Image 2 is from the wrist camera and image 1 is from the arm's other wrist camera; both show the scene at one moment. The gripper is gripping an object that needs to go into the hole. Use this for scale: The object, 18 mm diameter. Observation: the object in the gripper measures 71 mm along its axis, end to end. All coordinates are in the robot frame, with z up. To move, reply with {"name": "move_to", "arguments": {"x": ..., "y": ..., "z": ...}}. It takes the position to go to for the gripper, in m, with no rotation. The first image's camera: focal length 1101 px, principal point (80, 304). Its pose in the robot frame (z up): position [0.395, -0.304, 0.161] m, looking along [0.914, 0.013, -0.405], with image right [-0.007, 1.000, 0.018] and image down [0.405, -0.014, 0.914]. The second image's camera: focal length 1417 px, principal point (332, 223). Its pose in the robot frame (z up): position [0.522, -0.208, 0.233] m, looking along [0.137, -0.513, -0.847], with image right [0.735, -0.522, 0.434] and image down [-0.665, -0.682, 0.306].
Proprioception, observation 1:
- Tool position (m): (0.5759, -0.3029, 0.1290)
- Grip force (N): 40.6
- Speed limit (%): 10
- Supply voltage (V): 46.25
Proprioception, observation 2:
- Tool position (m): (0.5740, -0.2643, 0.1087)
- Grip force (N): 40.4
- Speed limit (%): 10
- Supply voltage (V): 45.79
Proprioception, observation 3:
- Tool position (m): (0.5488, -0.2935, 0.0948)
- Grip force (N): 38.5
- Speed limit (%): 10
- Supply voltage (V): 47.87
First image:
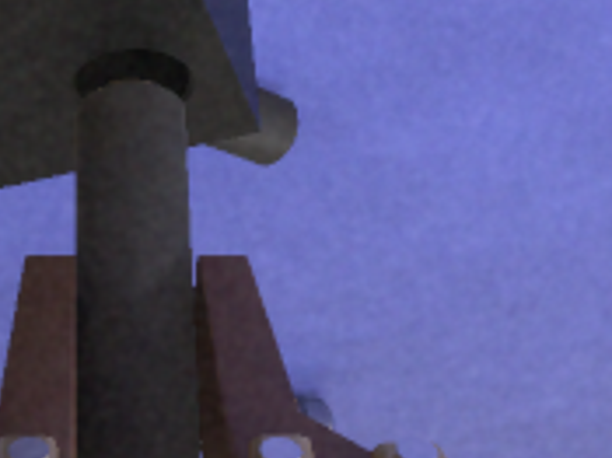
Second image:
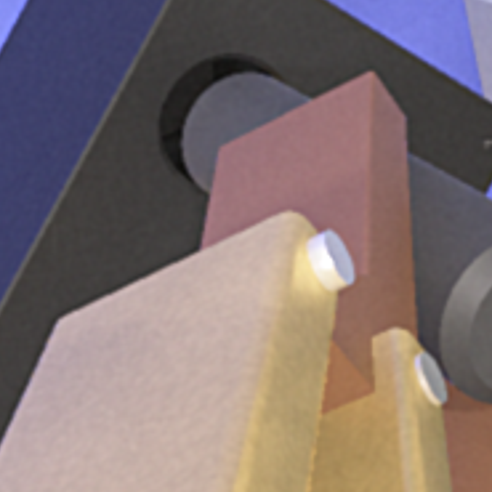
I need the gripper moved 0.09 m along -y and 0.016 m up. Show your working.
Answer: Now at (0.5488, -0.2935, 0.0948)
Move by (0.0000, -0.0900, 0.0160)
x: 0.5488 + 0.0000 = 0.5488
y: -0.2935 - 0.0900 = -0.3835
z: 0.0948 + 0.0160 = 0.1108
Answer: {"name": "move_to", "arguments": {"x": 0.5488, "y": -0.3835, "z": 0.1108}}
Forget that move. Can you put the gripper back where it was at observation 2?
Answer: {"name": "move_to", "arguments": {"x": 0.5740, "y": -0.2643, "z": 0.1087}}
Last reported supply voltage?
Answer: 47.87 V
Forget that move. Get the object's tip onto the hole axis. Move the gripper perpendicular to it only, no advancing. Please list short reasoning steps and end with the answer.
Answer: Now at (0.5488, -0.2935, 0.0948)
Move by (0.0000, 0.0004, 0.0000)
x: 0.5488 + 0.0000 = 0.5488
y: -0.2935 + 0.0004 = -0.2931
z: 0.0948 + 0.0000 = 0.0948
Answer: {"name": "move_to", "arguments": {"x": 0.5488, "y": -0.2931, "z": 0.0948}}
